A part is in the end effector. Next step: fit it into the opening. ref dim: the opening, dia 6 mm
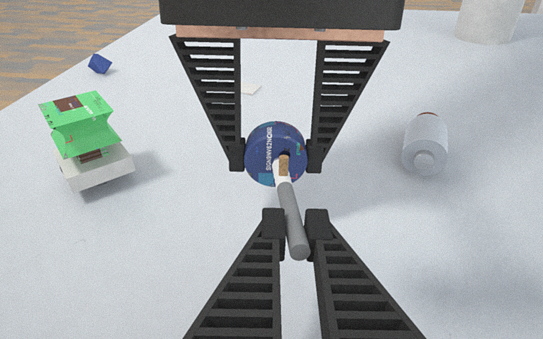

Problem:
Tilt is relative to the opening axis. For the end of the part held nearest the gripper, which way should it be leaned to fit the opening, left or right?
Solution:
left
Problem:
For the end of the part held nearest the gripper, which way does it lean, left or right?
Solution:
right
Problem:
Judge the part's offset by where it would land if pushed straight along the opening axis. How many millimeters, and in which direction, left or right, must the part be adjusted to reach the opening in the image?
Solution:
3.5 mm, right
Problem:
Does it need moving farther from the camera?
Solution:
No.
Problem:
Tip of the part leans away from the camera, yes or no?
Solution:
Yes
